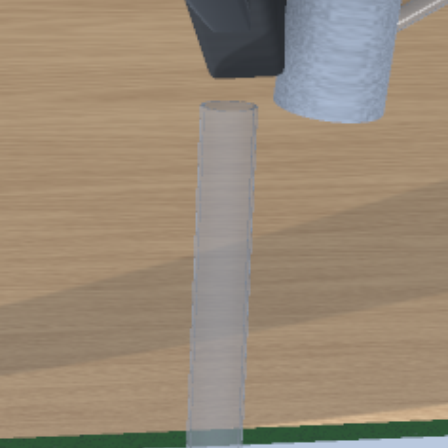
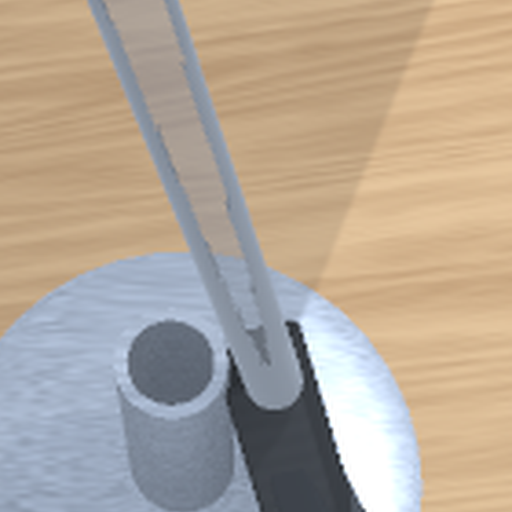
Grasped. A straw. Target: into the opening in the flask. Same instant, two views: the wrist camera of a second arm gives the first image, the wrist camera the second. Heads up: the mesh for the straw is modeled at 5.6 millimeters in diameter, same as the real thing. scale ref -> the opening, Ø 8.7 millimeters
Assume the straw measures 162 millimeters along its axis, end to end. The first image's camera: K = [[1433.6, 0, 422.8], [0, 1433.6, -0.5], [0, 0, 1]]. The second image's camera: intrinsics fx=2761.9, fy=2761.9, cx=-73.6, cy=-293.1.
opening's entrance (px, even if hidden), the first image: (328, 105)
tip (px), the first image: (229, 105)
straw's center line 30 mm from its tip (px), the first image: (216, 396)
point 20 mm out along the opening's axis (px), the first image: (301, 287)
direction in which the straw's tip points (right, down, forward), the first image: [0.06, -0.99, -0.11]
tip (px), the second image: (274, 380)
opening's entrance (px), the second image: (170, 362)
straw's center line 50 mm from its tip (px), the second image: (220, 236)
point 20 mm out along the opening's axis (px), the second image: (162, 288)
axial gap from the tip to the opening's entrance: 1 mm
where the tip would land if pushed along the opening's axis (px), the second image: (274, 382)
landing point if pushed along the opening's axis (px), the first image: (229, 100)

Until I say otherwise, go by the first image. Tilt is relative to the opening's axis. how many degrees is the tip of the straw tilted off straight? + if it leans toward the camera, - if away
-5°

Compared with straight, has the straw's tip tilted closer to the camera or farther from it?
Farther from the camera.

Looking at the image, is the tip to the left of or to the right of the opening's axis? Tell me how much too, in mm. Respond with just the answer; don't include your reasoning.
left, 10 mm

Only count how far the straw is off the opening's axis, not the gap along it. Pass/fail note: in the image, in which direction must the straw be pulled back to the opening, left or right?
Right

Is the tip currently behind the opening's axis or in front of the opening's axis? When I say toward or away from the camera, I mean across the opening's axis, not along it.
in front

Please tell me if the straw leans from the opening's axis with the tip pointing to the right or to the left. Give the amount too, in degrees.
left, 5 degrees

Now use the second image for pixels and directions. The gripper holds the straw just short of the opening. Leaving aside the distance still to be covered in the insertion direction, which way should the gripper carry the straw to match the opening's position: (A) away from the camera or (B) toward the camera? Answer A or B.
A

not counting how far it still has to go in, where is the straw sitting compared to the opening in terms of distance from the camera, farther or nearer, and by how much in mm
nearer, 3 mm
